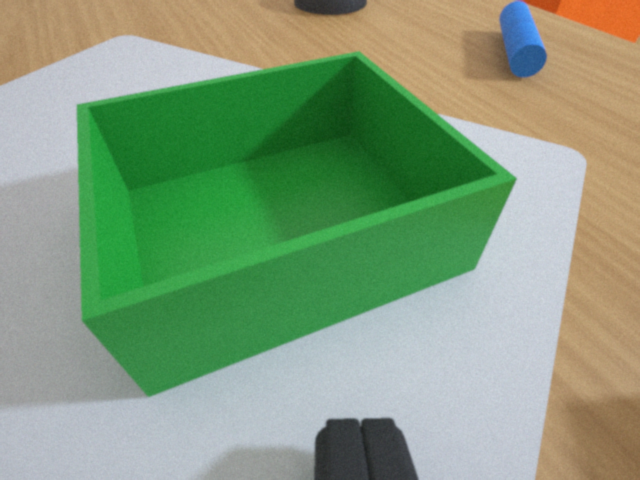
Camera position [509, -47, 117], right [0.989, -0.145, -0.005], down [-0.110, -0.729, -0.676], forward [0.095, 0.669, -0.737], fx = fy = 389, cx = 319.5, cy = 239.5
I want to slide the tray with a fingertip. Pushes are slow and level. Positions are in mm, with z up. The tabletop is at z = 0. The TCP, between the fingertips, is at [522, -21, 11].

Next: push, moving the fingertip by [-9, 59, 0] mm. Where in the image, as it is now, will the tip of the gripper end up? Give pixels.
[298, 265]

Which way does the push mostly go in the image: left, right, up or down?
up

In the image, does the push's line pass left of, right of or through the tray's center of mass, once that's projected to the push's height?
Through it

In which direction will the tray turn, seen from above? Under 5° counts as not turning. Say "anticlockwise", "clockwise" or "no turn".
no turn

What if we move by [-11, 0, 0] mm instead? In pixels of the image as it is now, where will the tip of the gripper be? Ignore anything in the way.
[315, 451]

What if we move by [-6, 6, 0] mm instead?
[332, 422]
